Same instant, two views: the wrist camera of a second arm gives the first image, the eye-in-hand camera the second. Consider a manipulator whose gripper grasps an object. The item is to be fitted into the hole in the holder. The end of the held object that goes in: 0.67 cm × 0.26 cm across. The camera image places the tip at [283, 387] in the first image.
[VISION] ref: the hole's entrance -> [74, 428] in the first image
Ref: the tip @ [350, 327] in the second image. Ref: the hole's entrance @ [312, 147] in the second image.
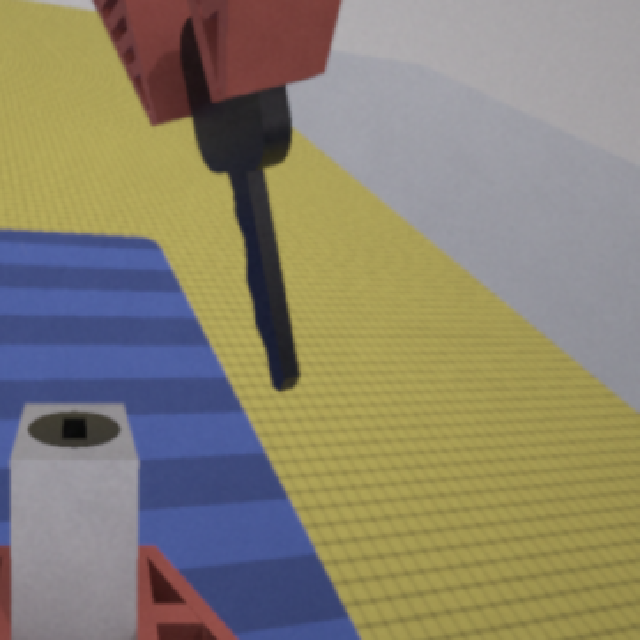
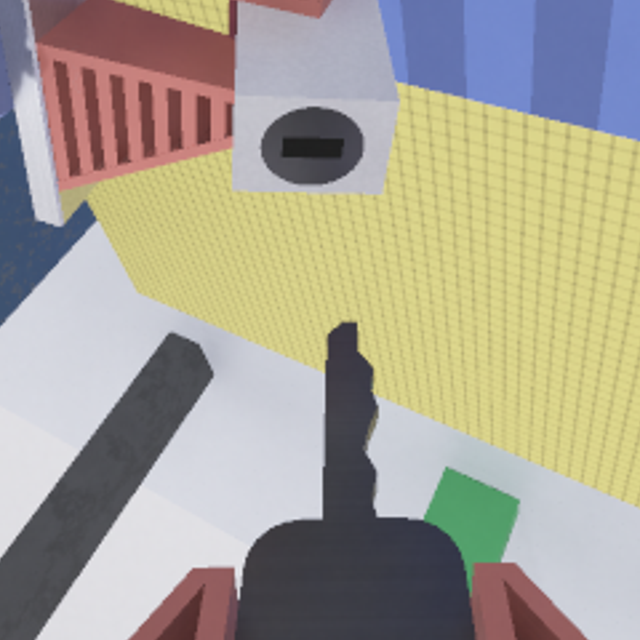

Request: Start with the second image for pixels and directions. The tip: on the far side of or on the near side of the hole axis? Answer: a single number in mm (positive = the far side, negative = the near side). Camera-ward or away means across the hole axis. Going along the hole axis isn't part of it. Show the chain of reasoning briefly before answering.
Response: The second image: tip at [350, 327], hole at [312, 147]
The first image: tip at [283, 387], hole at [74, 428]
Let g be the gap along the axis, d the offset away from the second image's camera, and s the offset to the right in the second image
s ≈ 2.7 mm
In the second image it looks 26.6 mm out along the axis: 0.66 g + 0.75 d - 0.02 s = 26.6
In the first image it looks 5.9 mm out along the axis: 0.93 g + 0.06 d + 0.36 s = 5.9
Solving: g = 3.2 mm, d = 32.7 mm
Answer: 32.7
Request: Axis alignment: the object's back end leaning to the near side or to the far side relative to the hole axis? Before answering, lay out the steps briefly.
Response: If it were straight, the object would be seen about 54° from end-on
It's seen about 39° from end-on
Its back end leans 54 - 39 = 15° to the near side, so its tip points to the far side
Answer: Near side
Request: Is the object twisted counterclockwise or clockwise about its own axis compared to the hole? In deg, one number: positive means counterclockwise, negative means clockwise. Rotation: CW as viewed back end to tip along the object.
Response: 7
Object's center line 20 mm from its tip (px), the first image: [260, 261]
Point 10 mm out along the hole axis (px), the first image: [74, 356]
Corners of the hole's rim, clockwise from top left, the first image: [62, 418], [85, 418], [86, 439], [61, 439]
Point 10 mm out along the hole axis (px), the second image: [317, 205]
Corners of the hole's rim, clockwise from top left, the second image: [283, 136], [344, 138], [341, 158], [281, 157]
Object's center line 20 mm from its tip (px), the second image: [351, 433]
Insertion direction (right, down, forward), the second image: [-0.08, -0.64, 0.76]
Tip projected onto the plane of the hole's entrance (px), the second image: [348, 310]
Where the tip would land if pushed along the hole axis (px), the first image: [283, 407]
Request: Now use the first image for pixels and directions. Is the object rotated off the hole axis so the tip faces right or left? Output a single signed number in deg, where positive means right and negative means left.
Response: 12
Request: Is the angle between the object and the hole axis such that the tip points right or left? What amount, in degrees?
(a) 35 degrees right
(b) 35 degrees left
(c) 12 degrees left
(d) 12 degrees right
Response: d
